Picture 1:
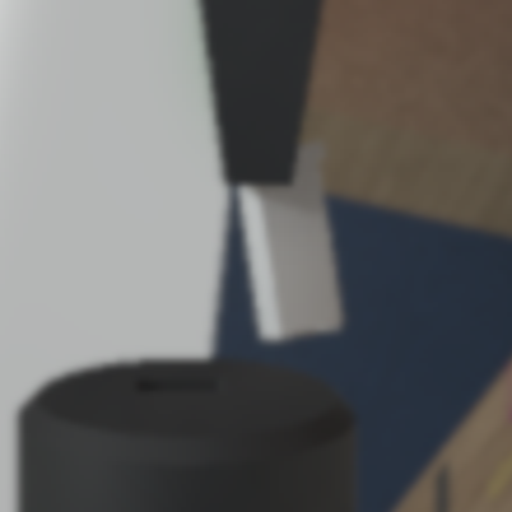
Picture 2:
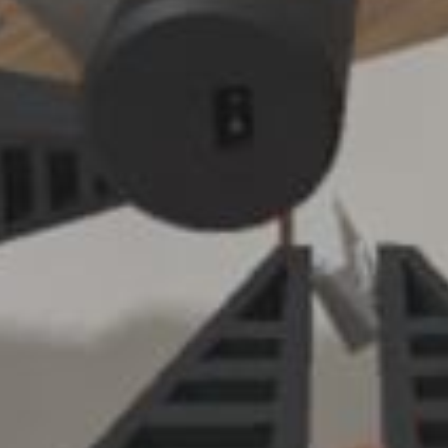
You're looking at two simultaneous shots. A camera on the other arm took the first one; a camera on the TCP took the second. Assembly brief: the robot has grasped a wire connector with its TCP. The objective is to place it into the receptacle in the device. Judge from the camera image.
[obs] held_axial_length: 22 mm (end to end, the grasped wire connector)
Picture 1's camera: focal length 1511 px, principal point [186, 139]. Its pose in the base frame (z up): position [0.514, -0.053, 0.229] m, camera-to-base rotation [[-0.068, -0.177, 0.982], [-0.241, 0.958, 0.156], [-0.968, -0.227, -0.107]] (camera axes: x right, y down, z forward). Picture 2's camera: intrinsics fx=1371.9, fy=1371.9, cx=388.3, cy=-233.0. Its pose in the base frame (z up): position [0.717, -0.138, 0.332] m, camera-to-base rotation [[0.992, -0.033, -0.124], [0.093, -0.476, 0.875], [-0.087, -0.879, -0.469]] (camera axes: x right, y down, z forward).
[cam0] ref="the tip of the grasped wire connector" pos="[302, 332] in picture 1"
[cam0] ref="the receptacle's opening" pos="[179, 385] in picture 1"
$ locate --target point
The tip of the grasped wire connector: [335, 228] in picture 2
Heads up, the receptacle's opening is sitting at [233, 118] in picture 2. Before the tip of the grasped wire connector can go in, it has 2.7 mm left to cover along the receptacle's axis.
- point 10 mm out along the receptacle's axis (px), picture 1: [179, 295]
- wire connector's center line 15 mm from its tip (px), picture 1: [283, 206]
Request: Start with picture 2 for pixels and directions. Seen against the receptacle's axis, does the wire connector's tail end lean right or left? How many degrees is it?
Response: right, 6 degrees
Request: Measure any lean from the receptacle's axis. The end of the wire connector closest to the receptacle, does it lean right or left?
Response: It leans left.
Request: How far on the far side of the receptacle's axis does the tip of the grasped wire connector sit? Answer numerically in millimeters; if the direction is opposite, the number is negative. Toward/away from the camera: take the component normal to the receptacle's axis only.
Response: +11.7
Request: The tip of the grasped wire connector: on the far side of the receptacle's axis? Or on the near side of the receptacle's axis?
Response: far side
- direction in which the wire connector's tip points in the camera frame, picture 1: [0.15, 0.99, -0.05]
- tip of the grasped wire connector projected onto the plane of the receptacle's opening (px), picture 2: [336, 216]
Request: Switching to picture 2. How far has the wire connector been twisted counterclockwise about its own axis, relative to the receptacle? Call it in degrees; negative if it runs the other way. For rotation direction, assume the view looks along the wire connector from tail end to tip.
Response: +28
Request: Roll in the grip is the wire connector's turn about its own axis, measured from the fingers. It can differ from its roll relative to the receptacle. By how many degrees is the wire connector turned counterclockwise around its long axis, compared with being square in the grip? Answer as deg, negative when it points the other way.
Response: +28
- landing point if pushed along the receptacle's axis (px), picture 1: [302, 355]
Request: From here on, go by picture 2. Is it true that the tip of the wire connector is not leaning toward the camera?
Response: Yes
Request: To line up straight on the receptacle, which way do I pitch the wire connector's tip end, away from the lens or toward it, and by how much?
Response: Toward the lens, 10°
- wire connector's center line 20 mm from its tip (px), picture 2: [347, 301]
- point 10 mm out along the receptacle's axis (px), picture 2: [222, 158]
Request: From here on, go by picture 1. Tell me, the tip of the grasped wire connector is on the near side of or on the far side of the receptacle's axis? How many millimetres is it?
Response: far side, 14.3 mm
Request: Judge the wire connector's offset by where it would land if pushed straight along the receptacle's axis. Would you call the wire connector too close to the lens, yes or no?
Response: No
